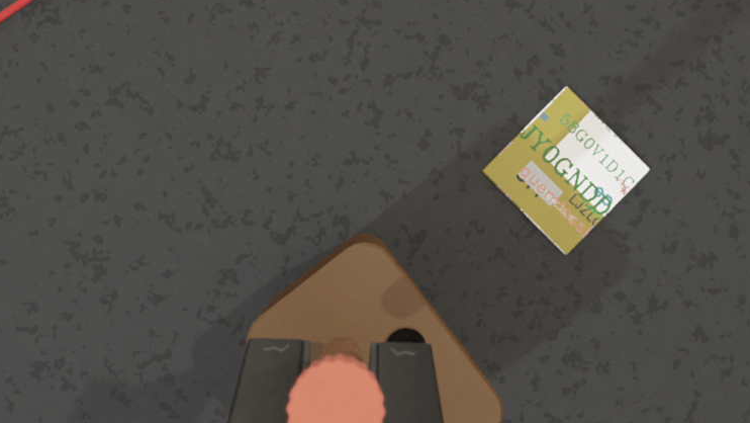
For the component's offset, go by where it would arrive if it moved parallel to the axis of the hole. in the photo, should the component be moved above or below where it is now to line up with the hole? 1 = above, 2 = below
2
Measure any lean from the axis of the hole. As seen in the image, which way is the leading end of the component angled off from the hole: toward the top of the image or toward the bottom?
bottom
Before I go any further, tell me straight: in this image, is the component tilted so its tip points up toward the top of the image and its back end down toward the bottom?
No
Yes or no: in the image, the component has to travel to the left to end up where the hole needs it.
No
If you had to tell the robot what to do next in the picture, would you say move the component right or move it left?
I'd say move it right.
